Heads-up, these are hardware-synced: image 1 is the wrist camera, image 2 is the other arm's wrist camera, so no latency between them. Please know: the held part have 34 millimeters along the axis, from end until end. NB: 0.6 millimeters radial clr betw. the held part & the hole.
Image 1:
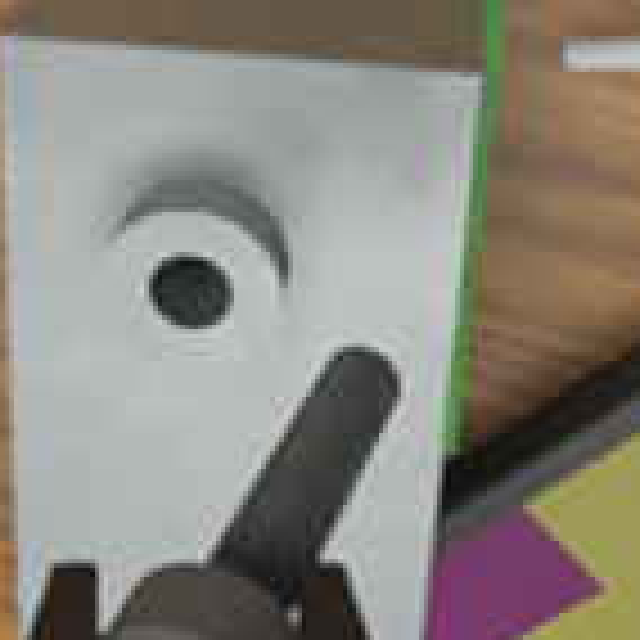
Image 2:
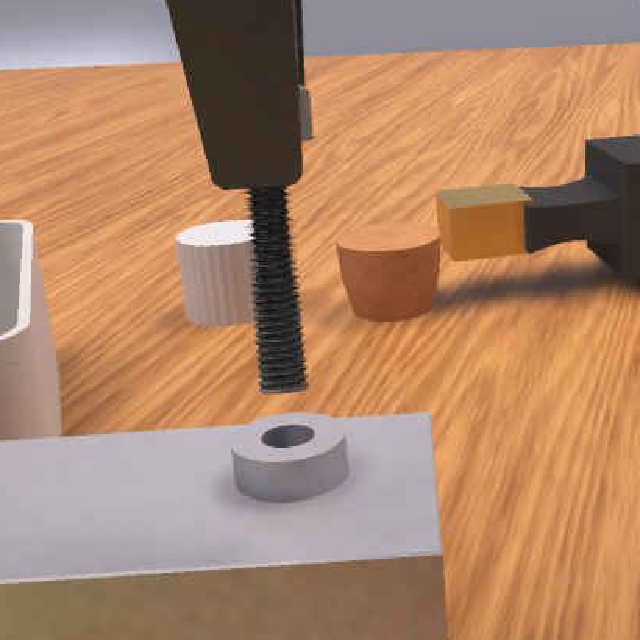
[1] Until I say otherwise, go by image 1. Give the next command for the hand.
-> Tilt the held part's tail end 13° to the right, pivoting on its tip. Move the held part 14 mm to the left and 4 mm further from the camera. Then guide it straight in.
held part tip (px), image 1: (363, 378)
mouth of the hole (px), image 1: (190, 292)
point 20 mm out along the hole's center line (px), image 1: (143, 438)
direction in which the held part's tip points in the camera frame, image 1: [0.39, -0.37, 0.85]
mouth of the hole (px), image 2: (287, 436)
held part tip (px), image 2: (284, 389)
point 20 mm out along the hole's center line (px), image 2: (271, 292)
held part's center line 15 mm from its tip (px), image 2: (273, 261)
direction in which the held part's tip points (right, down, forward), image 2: [0.07, 0.99, 0.11]
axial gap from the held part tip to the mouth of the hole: 13 mm
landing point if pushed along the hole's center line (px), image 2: (295, 487)
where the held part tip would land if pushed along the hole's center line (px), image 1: (373, 288)
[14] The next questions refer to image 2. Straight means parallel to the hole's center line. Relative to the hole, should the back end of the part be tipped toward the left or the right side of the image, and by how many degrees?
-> Toward the left side, 2 degrees
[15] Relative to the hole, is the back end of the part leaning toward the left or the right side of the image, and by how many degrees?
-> Toward the right side, 2 degrees
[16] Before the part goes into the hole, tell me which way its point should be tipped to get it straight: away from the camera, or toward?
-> Away
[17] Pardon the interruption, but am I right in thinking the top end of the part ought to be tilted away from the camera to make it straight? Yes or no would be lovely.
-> No
